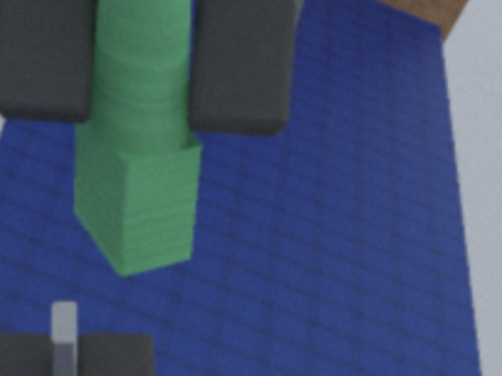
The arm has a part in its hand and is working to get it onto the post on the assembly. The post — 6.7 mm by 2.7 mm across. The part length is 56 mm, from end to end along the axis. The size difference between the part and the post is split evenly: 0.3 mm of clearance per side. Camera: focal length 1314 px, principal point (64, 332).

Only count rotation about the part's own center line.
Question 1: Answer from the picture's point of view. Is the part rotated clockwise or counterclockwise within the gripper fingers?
Counterclockwise
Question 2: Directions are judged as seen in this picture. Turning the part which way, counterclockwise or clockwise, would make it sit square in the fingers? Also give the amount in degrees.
Clockwise, 29 deg
